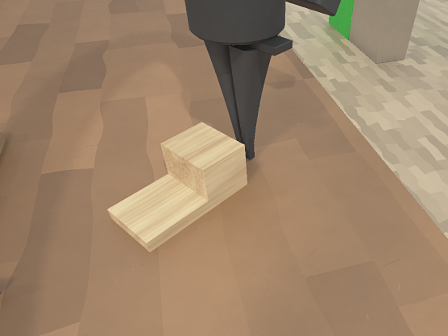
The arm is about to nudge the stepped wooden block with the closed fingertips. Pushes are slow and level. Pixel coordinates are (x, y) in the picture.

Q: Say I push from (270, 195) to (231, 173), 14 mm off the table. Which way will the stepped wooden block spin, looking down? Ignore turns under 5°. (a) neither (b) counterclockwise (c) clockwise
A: b
